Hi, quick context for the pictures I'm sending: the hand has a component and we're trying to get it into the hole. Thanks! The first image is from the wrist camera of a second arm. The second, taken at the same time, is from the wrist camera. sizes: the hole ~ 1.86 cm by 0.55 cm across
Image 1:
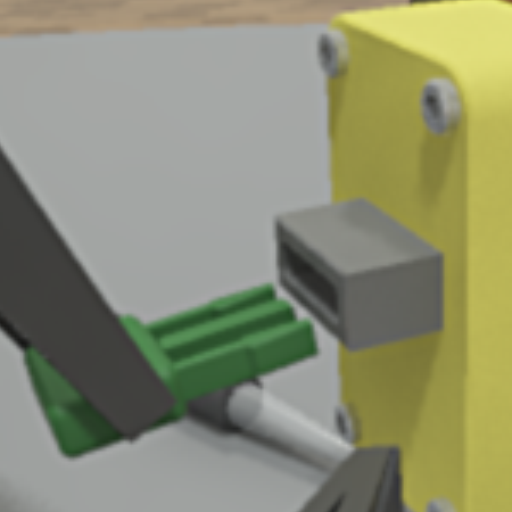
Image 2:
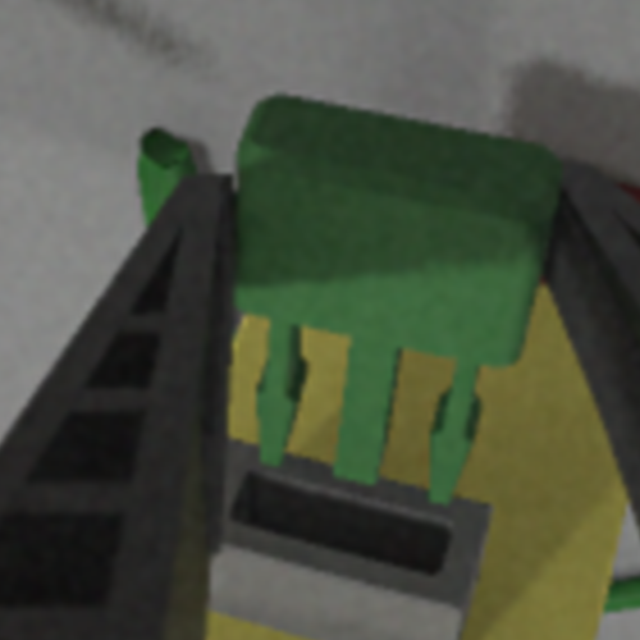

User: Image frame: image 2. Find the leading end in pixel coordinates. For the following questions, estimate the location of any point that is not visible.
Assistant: [360, 461]
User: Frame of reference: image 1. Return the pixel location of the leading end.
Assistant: [294, 317]
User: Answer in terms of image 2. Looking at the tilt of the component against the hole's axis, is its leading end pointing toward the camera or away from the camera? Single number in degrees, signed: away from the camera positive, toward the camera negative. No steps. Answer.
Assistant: -6
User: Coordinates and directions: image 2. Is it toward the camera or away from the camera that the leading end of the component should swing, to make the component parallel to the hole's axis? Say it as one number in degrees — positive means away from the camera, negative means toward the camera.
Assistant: 6
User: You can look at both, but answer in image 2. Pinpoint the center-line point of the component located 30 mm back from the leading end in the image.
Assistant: [395, 204]
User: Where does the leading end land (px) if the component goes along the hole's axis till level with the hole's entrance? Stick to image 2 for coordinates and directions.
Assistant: [359, 474]
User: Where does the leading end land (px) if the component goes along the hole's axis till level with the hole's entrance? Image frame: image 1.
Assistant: [310, 313]
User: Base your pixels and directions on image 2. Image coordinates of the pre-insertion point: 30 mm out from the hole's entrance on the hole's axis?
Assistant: [347, 313]
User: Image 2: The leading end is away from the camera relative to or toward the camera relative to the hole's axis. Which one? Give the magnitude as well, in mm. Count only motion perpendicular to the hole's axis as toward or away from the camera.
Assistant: Away, 4.6 mm
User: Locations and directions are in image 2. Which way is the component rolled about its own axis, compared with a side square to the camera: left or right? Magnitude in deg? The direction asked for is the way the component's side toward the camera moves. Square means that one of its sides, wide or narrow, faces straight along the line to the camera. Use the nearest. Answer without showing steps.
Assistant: Left, 7 degrees
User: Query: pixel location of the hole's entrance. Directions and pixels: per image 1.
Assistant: [308, 281]
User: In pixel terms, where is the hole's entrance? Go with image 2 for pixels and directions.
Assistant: [341, 521]
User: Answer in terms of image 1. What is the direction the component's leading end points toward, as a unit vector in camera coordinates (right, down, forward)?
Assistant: [0.89, -0.32, 0.31]
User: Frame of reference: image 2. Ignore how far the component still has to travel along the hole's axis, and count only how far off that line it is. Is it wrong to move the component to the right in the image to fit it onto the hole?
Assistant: Yes
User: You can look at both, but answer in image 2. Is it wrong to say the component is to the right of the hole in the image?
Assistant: No
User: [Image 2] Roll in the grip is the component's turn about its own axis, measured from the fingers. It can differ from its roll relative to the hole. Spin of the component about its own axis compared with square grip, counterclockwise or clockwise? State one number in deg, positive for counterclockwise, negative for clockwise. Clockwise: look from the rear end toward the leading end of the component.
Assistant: -16
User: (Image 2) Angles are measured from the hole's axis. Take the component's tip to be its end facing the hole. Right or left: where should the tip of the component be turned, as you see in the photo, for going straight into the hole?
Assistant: right
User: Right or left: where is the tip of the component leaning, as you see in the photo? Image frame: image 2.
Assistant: left
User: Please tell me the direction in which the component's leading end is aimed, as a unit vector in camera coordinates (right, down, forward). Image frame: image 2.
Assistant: [0.02, 0.77, 0.64]
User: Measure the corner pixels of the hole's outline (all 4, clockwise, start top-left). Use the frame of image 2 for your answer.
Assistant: [247, 466], [456, 521], [439, 577], [226, 520]
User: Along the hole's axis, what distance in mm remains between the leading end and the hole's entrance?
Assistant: 2.3 mm
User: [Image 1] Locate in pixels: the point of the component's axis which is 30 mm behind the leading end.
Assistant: [80, 390]
